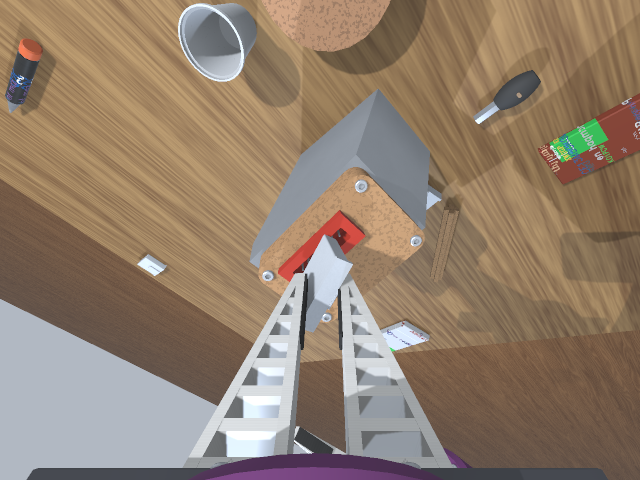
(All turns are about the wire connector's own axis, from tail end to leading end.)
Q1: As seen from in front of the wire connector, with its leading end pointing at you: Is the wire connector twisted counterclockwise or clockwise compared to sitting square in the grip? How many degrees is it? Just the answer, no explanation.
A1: Counterclockwise, 28.2°
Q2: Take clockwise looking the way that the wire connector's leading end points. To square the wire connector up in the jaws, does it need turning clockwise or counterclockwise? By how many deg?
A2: Counterclockwise, 28.2°
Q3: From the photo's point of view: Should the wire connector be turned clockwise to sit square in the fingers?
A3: No
